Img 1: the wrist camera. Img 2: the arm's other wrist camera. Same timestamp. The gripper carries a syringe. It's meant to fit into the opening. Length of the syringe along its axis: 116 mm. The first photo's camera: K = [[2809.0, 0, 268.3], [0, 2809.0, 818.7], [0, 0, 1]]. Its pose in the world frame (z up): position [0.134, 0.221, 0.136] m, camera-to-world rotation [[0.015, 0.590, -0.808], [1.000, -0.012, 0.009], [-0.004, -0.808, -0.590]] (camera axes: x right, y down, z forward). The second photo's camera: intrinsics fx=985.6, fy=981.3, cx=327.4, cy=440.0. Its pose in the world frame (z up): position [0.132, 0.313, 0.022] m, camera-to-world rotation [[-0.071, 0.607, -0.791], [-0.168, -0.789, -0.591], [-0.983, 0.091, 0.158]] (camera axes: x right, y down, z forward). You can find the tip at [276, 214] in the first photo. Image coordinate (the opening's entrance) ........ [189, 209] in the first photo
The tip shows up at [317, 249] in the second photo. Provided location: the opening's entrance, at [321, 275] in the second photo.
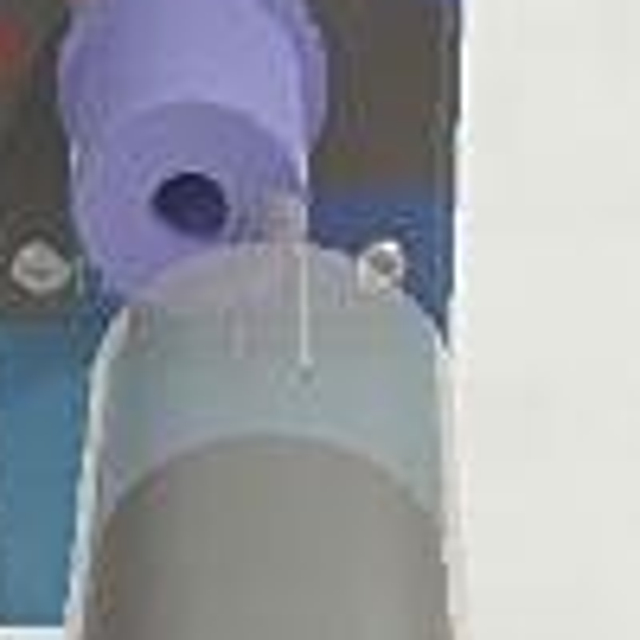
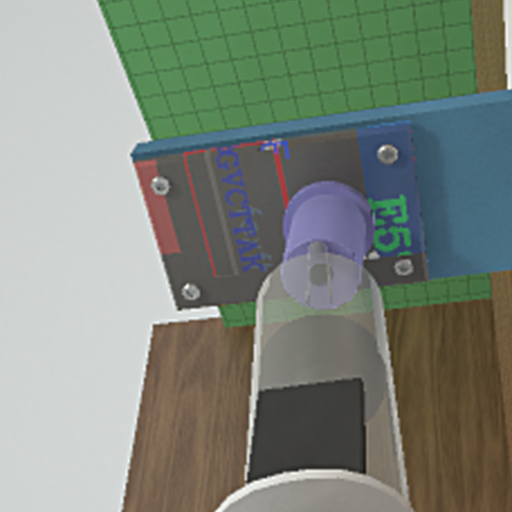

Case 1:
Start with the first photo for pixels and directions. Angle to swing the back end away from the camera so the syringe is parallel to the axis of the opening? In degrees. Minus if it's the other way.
-5.3
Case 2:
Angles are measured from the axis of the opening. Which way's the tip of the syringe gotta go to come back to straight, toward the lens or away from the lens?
Away
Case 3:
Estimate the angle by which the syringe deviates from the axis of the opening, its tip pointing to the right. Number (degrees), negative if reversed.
1.5
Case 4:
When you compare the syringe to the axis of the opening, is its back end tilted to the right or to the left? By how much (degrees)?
1.5 deg left
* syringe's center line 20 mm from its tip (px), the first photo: [273, 366]
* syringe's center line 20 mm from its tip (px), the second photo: [319, 298]
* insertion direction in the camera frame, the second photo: [0.07, -0.61, 0.79]
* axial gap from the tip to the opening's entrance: 0.3 mm
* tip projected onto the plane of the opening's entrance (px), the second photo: [317, 248]
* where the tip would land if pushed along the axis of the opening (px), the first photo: [276, 213]
